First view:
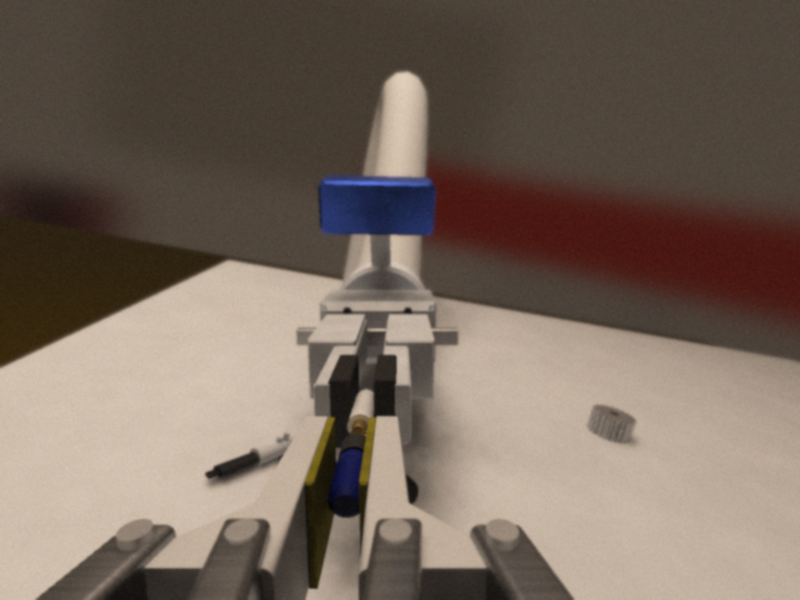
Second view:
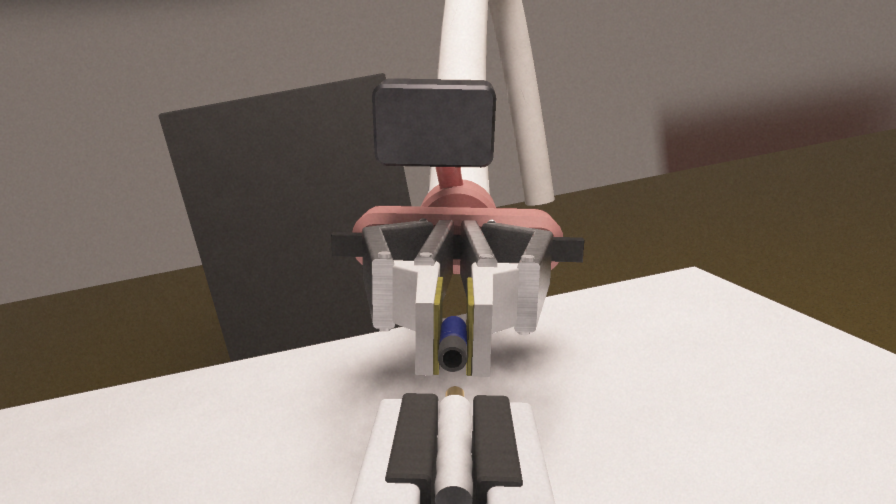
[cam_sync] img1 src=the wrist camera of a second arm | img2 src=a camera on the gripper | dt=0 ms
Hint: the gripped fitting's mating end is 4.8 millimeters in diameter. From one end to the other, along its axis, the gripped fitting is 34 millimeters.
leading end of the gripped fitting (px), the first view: (358, 433)
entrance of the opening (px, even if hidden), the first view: (356, 447)
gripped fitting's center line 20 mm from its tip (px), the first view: (363, 411)
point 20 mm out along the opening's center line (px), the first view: (363, 413)
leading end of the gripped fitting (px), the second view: (455, 393)
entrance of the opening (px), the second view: (452, 359)
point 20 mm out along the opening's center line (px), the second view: (451, 395)
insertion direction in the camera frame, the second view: [0.03, -0.24, 0.97]
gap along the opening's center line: 13.4 mm
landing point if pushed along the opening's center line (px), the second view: (455, 369)
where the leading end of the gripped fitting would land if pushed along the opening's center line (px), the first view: (353, 457)
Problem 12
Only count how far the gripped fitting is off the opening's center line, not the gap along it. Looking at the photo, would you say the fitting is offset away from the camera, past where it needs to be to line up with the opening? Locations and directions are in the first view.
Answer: Yes
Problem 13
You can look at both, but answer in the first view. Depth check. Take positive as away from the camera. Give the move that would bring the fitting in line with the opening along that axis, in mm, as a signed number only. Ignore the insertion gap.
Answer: -3.2
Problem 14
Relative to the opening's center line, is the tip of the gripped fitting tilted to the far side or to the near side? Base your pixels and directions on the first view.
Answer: near side
